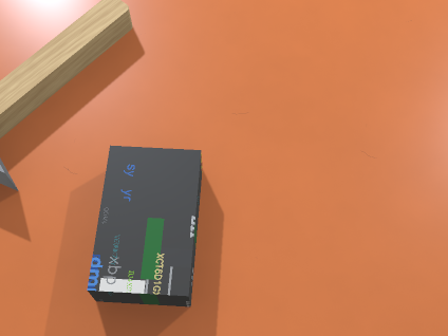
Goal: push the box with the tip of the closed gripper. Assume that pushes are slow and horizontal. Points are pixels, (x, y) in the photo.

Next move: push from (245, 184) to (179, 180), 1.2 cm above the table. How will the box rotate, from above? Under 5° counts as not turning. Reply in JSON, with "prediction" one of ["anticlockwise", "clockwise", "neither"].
{"prediction": "anticlockwise"}
